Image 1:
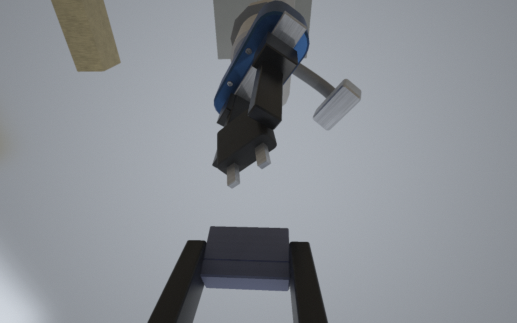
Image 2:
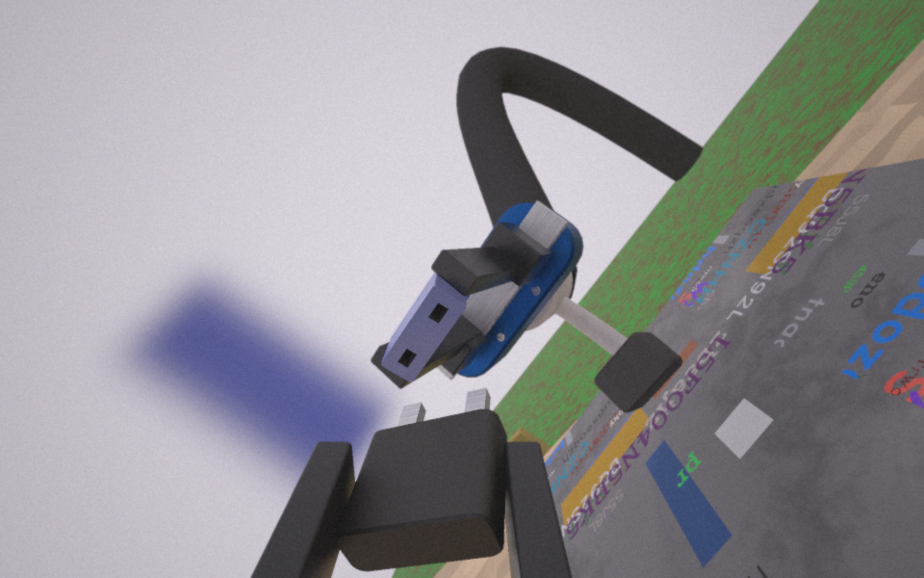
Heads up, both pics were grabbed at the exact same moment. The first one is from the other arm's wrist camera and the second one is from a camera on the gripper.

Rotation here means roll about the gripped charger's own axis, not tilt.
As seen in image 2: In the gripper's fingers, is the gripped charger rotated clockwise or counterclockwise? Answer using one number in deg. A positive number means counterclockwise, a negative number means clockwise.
20

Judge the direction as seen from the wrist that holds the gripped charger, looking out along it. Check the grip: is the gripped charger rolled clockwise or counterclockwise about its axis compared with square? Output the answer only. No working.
Counterclockwise

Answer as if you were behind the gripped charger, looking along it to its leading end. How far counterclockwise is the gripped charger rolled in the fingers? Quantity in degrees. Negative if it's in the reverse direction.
20

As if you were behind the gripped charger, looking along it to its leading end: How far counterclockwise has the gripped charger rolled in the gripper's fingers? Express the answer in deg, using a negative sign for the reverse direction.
20
